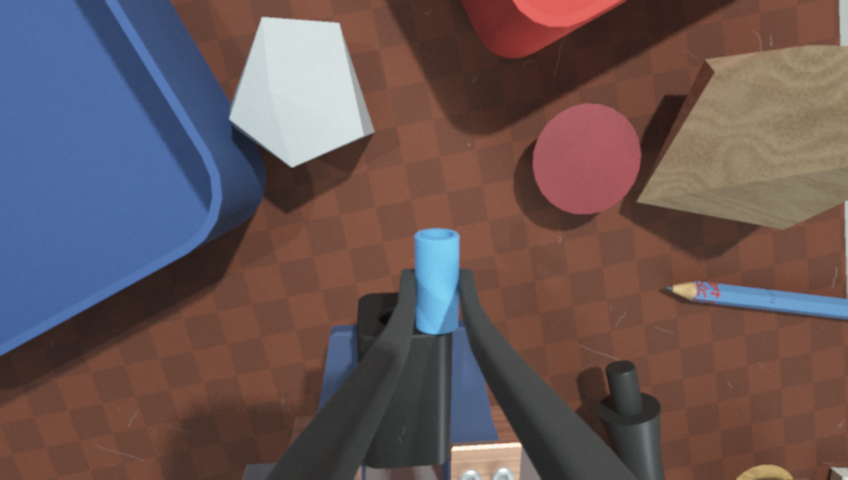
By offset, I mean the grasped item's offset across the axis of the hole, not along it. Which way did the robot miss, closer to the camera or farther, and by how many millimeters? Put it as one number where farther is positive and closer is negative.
-5.0 mm

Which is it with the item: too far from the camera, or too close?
Too close to the camera, 5.0 mm.

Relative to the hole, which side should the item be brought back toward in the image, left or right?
Left
